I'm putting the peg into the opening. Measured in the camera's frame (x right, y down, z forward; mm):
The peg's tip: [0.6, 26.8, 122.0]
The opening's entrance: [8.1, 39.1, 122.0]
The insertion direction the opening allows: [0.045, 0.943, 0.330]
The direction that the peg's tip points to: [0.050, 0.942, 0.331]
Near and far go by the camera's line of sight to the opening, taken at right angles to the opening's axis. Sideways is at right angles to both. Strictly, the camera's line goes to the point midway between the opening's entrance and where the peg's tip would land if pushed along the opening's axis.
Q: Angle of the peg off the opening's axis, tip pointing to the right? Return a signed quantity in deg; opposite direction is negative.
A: 0
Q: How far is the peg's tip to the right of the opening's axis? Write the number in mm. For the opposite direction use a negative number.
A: -7.0
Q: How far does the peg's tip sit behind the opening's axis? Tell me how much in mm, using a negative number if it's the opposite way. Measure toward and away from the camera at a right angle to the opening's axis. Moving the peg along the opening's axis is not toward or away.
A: 3.9
